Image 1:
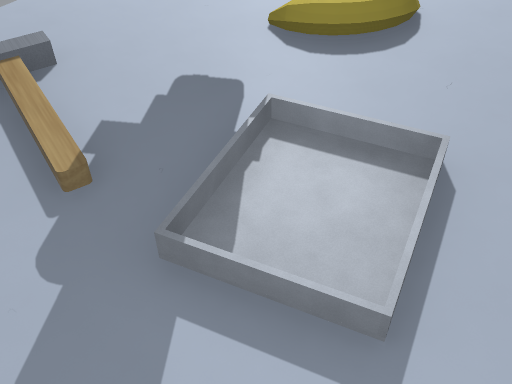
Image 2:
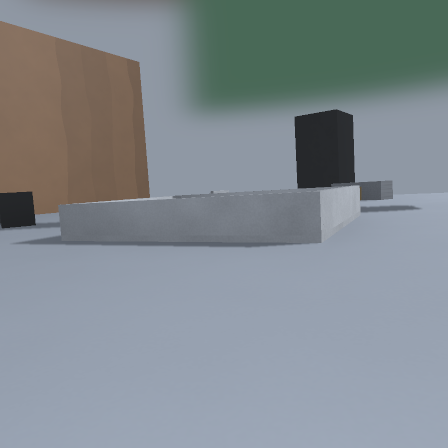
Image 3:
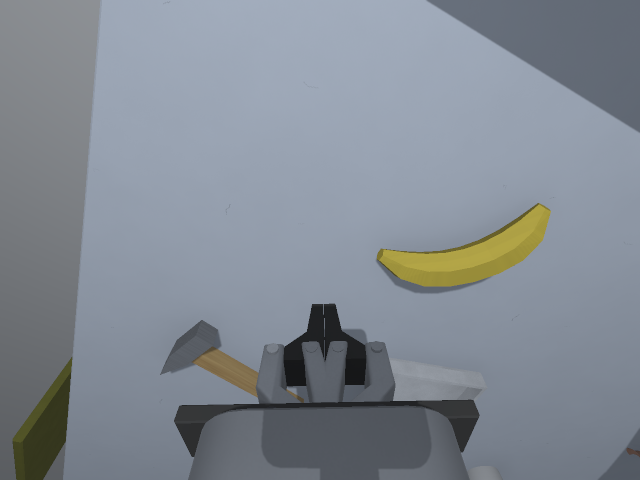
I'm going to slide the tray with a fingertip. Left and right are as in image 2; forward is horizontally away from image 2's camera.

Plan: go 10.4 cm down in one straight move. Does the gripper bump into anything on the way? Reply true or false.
false
